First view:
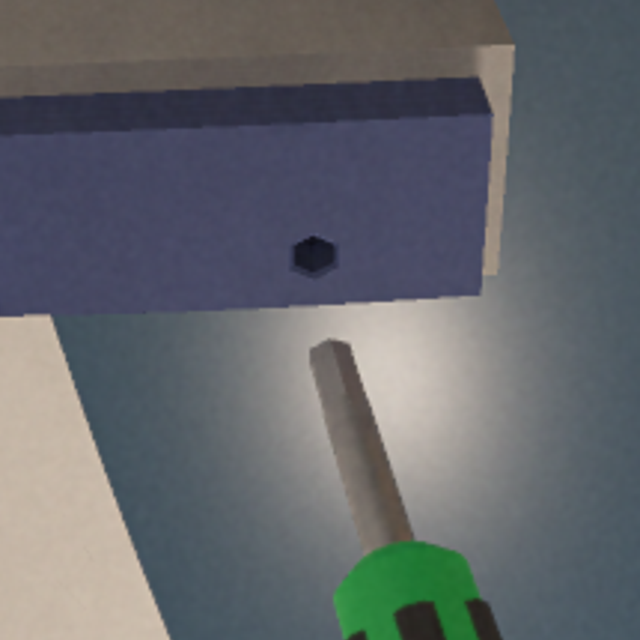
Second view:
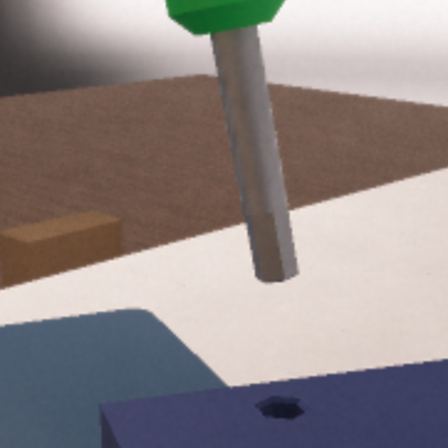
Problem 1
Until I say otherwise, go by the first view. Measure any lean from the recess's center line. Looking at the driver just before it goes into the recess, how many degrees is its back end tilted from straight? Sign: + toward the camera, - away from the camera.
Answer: -8°
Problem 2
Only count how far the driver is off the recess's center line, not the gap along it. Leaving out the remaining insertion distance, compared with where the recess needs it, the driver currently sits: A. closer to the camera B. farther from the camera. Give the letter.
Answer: B
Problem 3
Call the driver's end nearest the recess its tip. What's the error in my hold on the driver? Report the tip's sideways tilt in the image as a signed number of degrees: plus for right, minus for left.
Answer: -9°
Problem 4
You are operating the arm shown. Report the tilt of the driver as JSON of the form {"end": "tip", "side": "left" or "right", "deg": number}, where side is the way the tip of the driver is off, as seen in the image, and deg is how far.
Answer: {"end": "tip", "side": "left", "deg": 9}
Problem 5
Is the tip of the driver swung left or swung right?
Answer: It's swung left.
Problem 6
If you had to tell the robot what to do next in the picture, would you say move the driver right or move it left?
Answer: I'd say move it left.
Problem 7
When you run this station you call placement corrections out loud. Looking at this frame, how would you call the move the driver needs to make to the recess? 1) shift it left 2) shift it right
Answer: 1
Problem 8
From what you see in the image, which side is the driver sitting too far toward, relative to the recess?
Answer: The right
